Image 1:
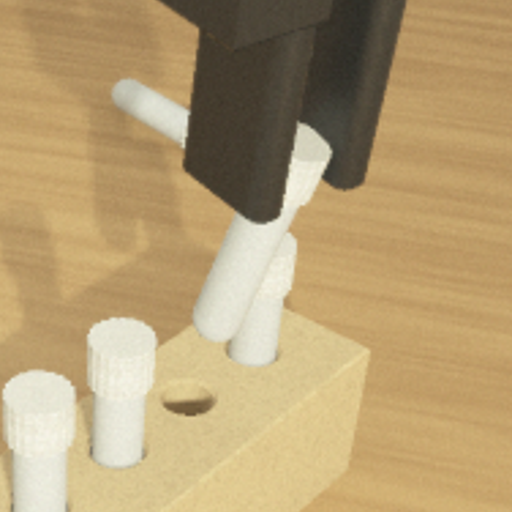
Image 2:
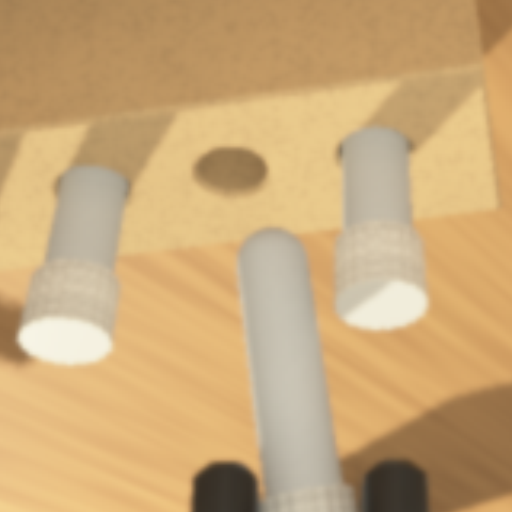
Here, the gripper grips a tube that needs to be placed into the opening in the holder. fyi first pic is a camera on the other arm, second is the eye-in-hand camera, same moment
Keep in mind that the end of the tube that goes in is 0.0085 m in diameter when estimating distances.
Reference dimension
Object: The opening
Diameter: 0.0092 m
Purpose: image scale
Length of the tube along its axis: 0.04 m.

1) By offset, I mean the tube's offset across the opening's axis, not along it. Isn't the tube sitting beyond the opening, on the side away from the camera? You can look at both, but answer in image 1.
Yes
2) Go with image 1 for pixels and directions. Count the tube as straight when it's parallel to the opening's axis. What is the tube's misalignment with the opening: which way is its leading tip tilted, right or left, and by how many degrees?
Left, 15 degrees
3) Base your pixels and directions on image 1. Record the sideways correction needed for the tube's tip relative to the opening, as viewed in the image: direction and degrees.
Right, 15°
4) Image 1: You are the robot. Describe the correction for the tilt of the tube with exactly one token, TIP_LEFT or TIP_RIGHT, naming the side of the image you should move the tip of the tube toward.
TIP_RIGHT
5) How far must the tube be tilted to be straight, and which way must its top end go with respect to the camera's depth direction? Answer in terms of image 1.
3 degrees, top end away from the camera
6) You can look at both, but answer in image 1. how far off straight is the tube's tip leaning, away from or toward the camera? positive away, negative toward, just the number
+3°
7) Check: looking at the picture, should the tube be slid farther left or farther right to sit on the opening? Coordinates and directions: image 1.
Farther left
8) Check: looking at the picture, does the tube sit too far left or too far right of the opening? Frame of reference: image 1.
Too far right
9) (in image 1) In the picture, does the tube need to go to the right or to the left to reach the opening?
It needs to go to the left.
